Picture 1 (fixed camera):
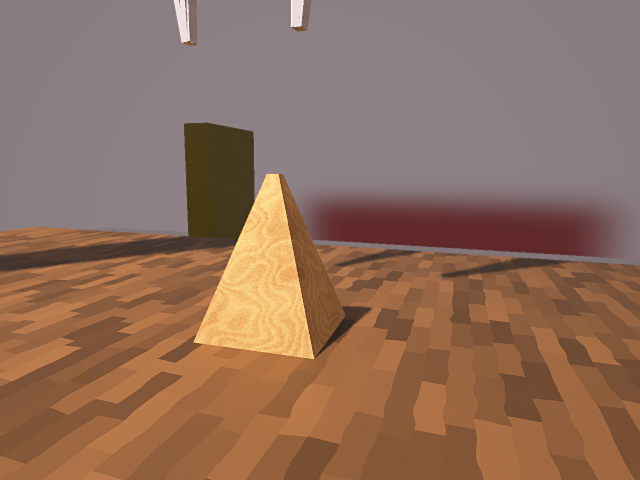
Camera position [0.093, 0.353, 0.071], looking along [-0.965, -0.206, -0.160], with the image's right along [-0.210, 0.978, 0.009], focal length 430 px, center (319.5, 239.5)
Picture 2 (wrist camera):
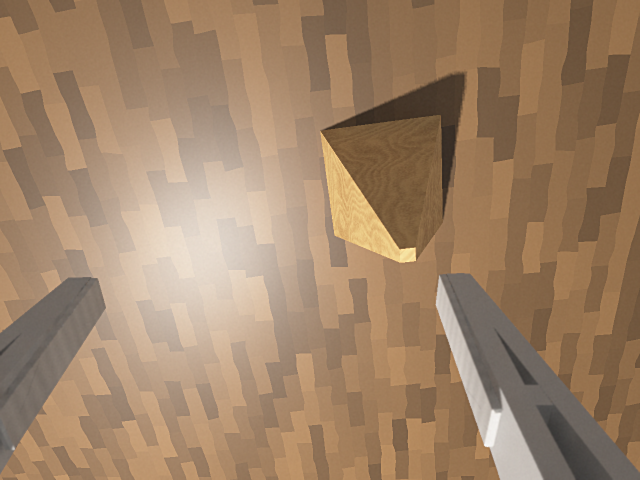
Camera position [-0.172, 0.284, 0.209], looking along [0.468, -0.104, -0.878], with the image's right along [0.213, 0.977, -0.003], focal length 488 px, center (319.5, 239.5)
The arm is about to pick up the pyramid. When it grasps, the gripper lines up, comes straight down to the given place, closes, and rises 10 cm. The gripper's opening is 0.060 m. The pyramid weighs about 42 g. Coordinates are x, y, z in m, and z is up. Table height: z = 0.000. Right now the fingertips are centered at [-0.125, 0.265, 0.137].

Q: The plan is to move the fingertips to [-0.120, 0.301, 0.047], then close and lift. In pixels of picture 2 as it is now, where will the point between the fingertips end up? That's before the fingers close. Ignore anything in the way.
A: [402, 132]

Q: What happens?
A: The fingers miss it, and close on air.
